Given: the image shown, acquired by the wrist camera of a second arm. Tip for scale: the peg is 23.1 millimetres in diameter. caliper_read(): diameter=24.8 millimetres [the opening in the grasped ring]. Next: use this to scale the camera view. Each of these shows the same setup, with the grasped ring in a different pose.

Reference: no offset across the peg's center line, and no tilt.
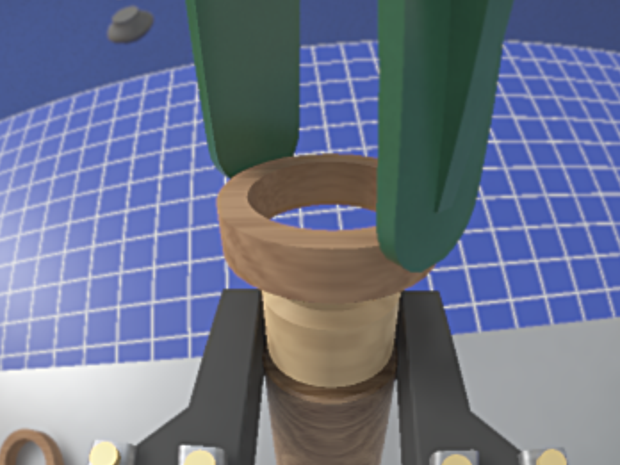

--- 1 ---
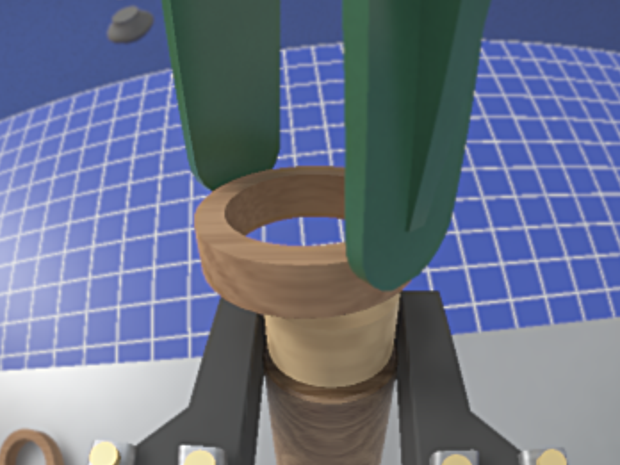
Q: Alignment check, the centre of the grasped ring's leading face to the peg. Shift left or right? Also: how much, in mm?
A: right, 3.4 mm

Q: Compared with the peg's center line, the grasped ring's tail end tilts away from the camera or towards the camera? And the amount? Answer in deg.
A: away, 0.6°
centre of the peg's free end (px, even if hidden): (331, 275)
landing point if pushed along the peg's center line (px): (310, 278)
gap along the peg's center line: 5.1 mm

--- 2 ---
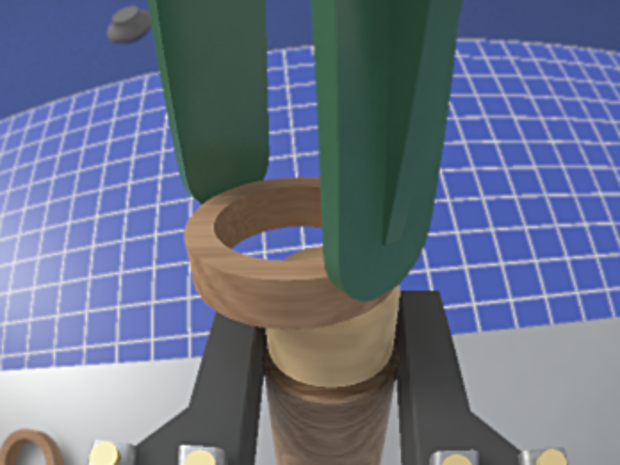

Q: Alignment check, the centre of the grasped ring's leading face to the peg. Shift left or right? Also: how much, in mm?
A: right, 5.7 mm

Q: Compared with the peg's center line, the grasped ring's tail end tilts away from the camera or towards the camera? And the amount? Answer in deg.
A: 0.0°
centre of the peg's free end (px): (331, 275)
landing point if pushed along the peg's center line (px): (296, 273)
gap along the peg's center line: 2.1 mm

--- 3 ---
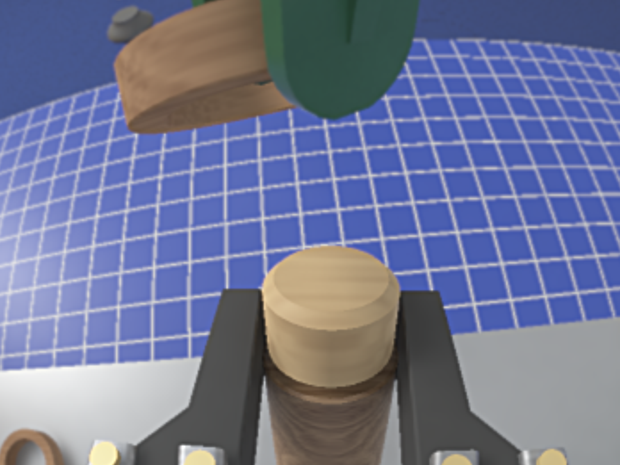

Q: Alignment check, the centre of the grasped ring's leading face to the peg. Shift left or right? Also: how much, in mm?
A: right, 9.3 mm

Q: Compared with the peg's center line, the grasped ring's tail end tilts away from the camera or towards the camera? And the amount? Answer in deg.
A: away, 20.4°
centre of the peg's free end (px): (331, 275)
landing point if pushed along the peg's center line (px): (273, 289)
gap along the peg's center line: 29.9 mm

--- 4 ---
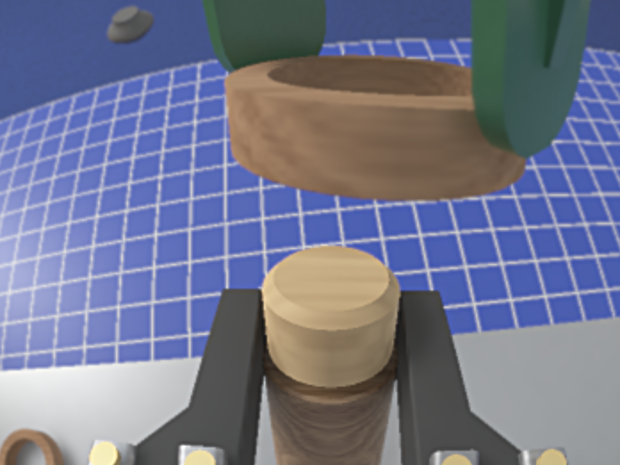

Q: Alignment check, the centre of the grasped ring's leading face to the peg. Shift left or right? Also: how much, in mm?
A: left, 6.0 mm

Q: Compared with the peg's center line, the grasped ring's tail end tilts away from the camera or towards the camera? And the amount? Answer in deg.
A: 0.0°
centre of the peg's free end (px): (331, 275)
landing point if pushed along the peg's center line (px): (368, 317)
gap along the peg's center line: 26.3 mm

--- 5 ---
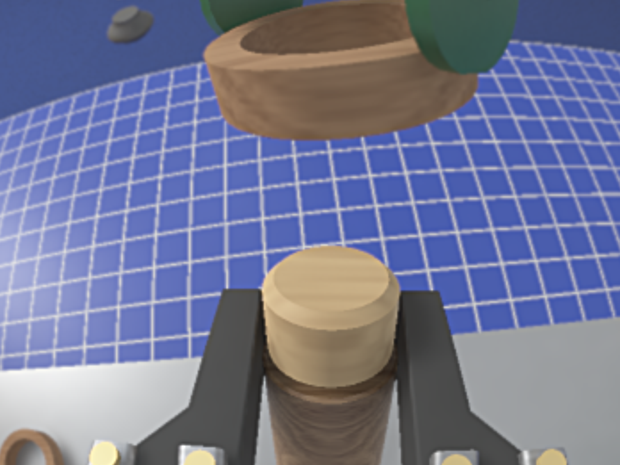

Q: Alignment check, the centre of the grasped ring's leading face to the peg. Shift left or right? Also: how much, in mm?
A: left, 2.1 mm

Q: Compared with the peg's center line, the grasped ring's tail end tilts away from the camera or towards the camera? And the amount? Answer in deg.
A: towards, 10.5°
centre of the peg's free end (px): (331, 275)
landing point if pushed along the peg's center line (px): (344, 277)
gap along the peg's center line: 31.5 mm

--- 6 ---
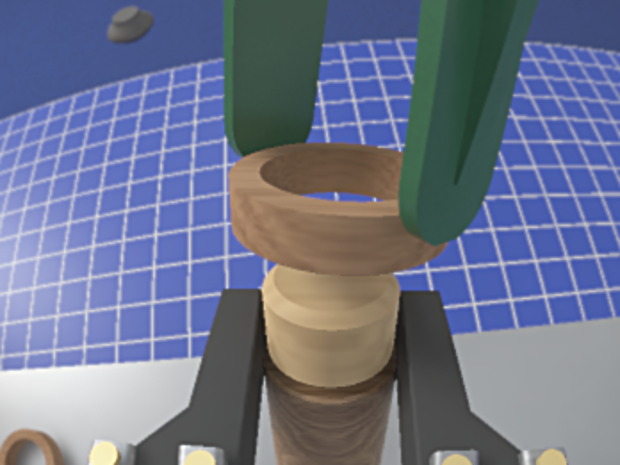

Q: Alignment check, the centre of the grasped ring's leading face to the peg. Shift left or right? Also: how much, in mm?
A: left, 1.5 mm

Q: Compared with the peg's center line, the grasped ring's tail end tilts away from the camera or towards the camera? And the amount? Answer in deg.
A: away, 3.2°
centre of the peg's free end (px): (331, 275)
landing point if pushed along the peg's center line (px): (340, 271)
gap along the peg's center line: 9.4 mm

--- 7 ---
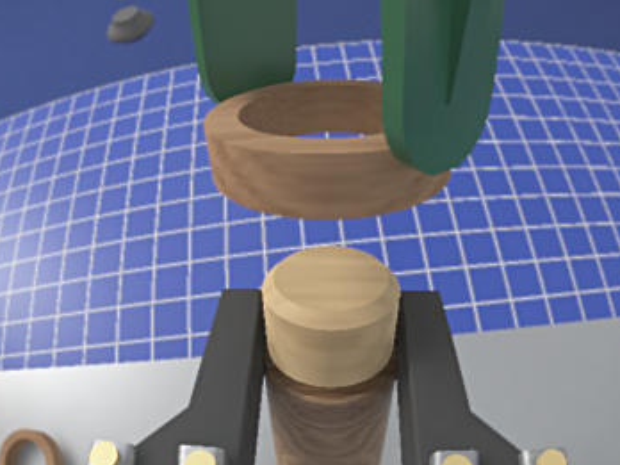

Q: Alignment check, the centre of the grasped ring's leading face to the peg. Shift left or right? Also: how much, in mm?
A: 0.0 mm

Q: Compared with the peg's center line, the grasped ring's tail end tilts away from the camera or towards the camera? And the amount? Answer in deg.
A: towards, 3.5°
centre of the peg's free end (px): (331, 275)
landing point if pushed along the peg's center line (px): (331, 275)
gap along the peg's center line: 19.7 mm
